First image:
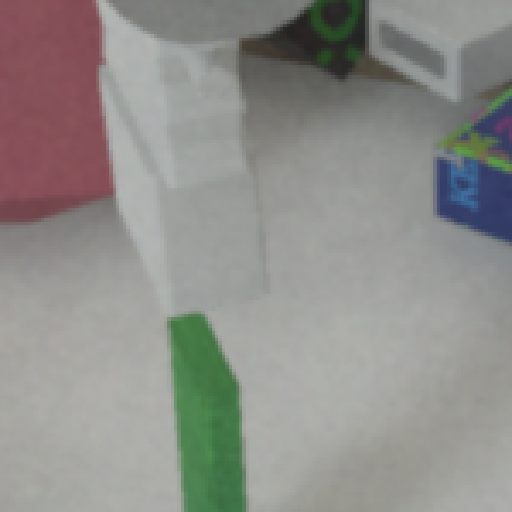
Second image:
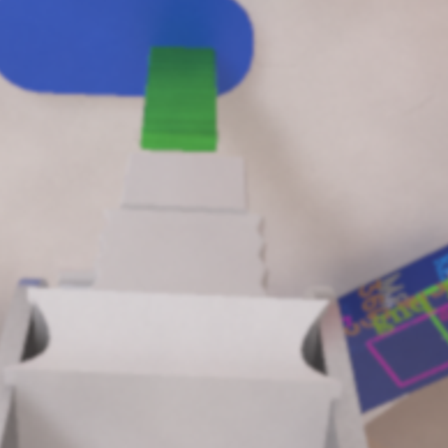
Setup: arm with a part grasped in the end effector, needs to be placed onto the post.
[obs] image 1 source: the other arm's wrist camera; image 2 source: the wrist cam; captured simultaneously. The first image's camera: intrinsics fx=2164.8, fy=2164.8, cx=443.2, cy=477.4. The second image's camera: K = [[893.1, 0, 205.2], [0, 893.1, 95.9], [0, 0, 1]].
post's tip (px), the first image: (203, 354)
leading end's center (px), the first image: (191, 249)
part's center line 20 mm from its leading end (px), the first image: (170, 76)
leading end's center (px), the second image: (186, 178)
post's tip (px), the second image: (178, 142)
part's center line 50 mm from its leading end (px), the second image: (174, 381)
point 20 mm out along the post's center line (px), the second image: (176, 204)
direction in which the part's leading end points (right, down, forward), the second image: [0.01, -0.46, 0.89]
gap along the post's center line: 11.9 mm
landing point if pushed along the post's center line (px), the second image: (187, 143)
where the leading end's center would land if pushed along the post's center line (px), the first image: (198, 345)
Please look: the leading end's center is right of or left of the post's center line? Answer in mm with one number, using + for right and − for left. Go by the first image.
-0.4
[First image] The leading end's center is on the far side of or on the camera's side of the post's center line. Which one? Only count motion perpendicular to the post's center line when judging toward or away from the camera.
far side
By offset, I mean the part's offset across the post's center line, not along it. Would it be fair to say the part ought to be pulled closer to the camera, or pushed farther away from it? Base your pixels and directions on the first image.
pulled
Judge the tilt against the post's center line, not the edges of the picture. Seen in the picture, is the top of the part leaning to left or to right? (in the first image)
left
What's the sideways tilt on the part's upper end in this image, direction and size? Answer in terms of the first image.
Left, 2°
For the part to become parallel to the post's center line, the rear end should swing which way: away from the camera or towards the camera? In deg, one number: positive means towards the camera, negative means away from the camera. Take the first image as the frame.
-2
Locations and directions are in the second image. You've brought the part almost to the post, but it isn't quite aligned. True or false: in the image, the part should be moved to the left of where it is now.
True
